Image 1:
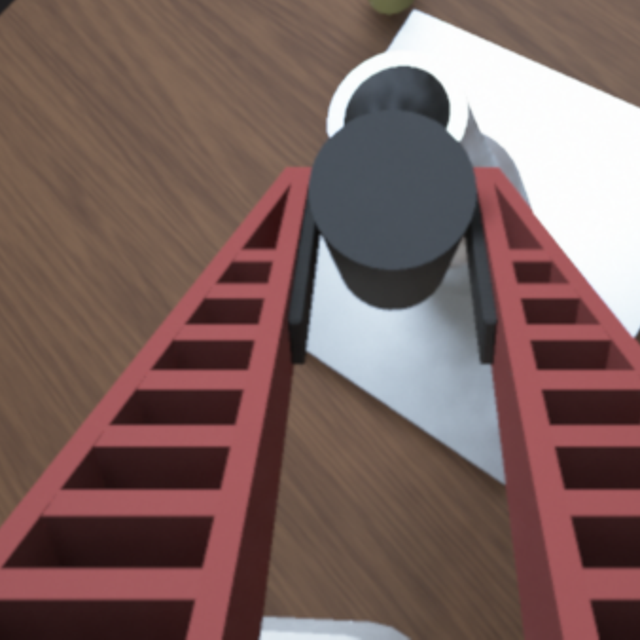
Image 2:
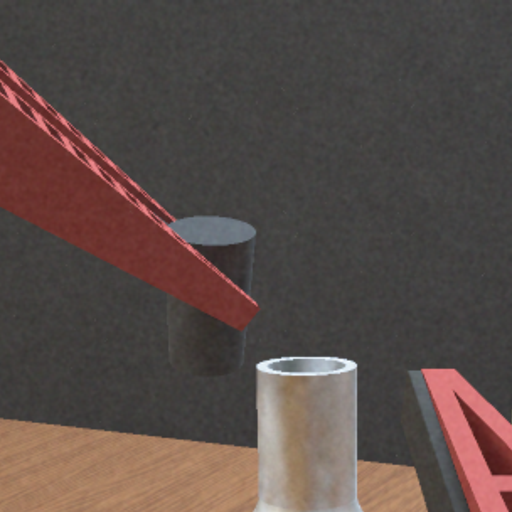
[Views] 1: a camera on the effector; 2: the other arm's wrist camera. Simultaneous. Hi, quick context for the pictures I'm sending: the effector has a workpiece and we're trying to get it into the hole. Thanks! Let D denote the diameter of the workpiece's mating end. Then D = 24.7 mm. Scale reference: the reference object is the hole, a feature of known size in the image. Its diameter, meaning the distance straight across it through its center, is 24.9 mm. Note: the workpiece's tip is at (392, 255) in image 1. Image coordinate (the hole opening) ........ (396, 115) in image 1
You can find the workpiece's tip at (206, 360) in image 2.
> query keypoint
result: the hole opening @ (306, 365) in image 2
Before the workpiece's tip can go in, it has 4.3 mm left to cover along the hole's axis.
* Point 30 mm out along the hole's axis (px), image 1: (354, 50)
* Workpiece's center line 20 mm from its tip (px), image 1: (392, 227)
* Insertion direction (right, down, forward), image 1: [0.26, 0.32, 0.91]
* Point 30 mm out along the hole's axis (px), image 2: (305, 270)
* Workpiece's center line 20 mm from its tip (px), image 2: (208, 300)
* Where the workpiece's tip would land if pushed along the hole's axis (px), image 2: (206, 374)
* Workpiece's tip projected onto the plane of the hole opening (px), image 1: (398, 260)

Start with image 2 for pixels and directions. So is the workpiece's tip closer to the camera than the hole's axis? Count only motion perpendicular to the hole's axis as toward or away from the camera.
Yes

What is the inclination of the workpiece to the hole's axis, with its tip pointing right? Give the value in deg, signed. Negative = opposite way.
-4

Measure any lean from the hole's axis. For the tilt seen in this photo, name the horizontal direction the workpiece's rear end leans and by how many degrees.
Right, 4°

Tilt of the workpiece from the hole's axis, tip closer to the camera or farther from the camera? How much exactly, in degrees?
15 degrees farther

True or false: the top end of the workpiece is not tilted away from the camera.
True

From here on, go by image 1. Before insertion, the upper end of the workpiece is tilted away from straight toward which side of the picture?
Right

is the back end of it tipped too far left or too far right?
right
